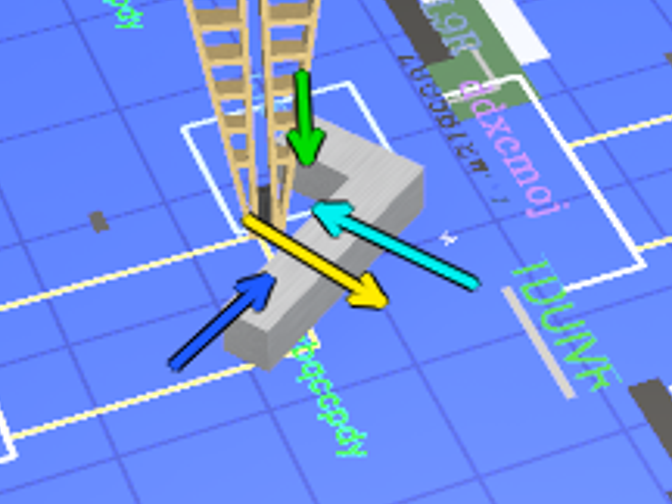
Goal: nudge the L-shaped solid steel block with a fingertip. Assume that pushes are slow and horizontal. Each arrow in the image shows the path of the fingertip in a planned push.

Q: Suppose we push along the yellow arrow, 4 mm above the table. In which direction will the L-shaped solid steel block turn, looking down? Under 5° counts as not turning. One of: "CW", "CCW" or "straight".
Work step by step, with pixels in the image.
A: The push goes from (248, 220) to (380, 301).
In the image, it goes mostly right.
The center of mass is at (326, 232). Projected to the push's height, it's at (326, 243).
The push's line passes below the center of mass.
Pushing right, below the center of mass, turns it counterclockwise.
Answer: CCW
